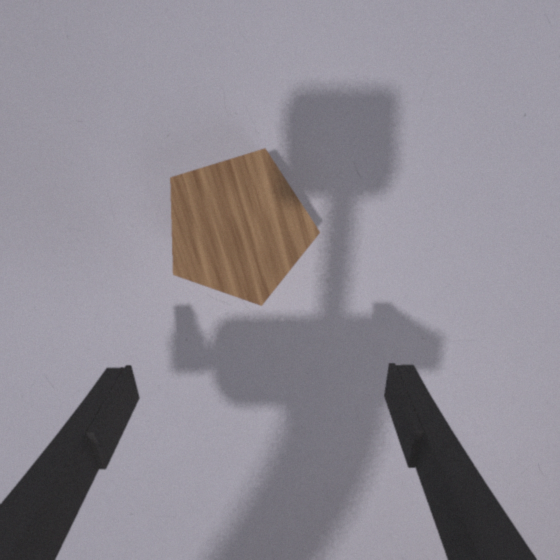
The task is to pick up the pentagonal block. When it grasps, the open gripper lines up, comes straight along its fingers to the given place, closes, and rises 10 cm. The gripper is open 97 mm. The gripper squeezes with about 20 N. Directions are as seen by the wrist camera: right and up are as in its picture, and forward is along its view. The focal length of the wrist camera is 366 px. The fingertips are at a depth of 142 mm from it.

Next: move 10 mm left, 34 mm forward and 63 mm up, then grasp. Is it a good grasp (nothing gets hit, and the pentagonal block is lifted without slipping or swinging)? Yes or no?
Yes
